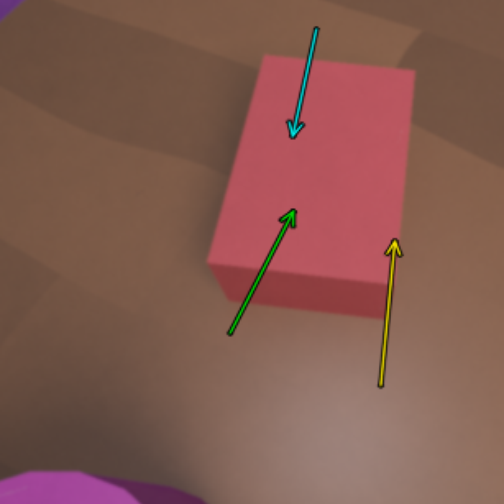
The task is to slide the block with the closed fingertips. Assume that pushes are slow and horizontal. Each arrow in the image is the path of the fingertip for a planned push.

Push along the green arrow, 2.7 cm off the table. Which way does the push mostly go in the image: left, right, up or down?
up

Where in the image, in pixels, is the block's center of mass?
(323, 183)

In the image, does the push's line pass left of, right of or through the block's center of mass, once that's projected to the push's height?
Through it

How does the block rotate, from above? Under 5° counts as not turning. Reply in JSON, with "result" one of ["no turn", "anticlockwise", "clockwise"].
{"result": "no turn"}
